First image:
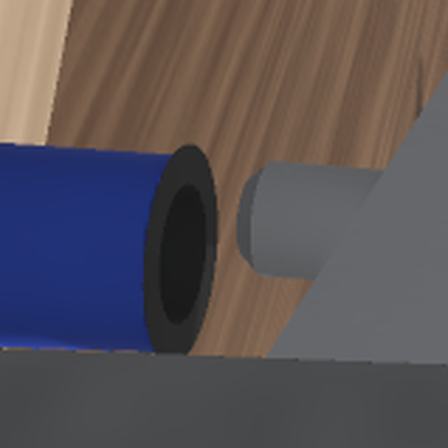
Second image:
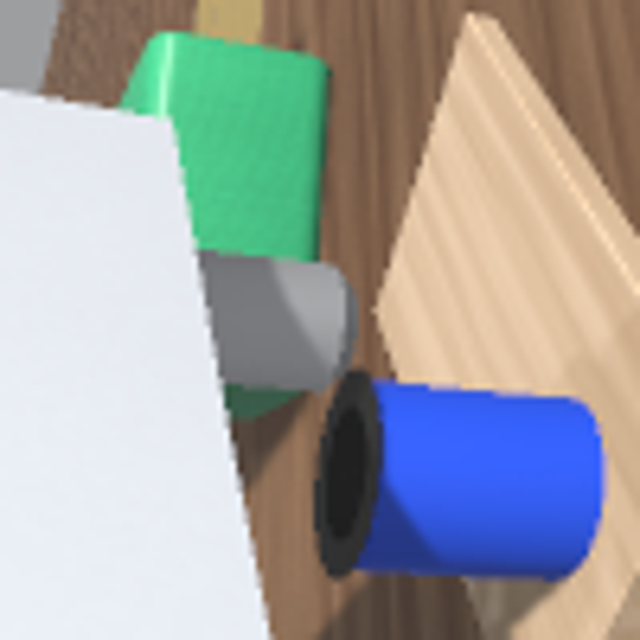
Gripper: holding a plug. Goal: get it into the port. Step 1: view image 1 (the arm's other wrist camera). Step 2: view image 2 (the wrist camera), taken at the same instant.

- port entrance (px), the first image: [183, 254]
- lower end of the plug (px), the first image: [249, 217]
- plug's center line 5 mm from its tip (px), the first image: [325, 222]
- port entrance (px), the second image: [345, 473]
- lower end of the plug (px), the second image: [344, 330]
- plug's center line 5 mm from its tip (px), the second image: [267, 322]
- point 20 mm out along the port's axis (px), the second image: [28, 435]
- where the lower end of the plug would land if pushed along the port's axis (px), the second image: [366, 332]
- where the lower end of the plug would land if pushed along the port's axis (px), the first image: [227, 215]
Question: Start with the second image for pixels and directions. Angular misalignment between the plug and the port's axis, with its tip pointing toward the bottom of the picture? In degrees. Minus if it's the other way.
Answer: -1
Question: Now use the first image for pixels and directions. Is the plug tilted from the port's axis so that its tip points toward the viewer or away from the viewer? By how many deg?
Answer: away, 1 degree
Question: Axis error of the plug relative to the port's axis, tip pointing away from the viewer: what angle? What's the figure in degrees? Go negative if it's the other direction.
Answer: +1
